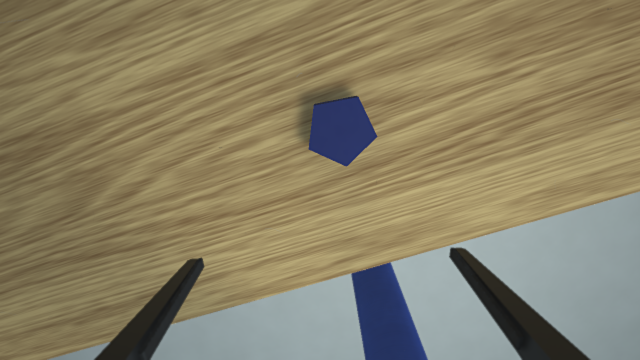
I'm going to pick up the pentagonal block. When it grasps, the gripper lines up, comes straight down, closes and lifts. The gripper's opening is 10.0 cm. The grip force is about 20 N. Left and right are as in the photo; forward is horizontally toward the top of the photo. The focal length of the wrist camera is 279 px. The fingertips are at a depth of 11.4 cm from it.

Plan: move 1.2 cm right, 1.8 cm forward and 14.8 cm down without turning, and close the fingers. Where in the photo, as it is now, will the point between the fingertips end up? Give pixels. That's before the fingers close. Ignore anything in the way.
[335, 136]

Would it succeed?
Yes
